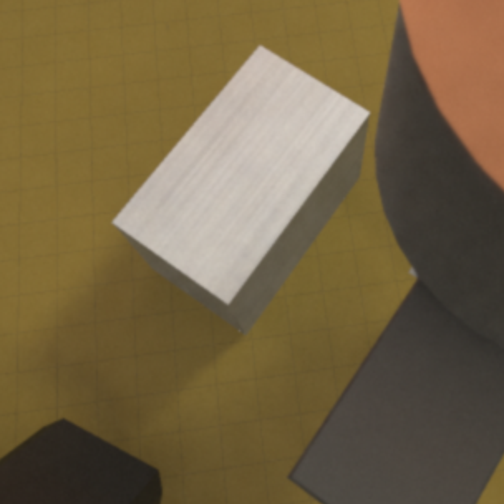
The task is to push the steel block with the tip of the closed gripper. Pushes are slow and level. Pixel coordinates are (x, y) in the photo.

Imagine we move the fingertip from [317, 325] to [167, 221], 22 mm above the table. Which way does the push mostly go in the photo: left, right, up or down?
left

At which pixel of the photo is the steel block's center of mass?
[252, 196]

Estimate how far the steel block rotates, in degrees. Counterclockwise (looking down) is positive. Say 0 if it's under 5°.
-50
